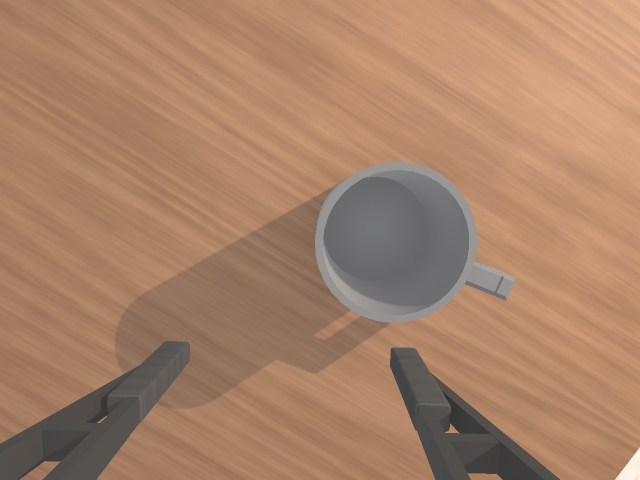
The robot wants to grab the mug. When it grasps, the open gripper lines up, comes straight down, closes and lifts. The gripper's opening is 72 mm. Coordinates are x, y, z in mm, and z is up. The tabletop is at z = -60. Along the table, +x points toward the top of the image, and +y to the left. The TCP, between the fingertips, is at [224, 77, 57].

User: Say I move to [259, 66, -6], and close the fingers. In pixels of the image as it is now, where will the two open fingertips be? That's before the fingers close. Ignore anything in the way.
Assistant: [250, 235] and [393, 239]

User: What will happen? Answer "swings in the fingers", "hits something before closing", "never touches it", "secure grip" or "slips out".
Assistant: secure grip
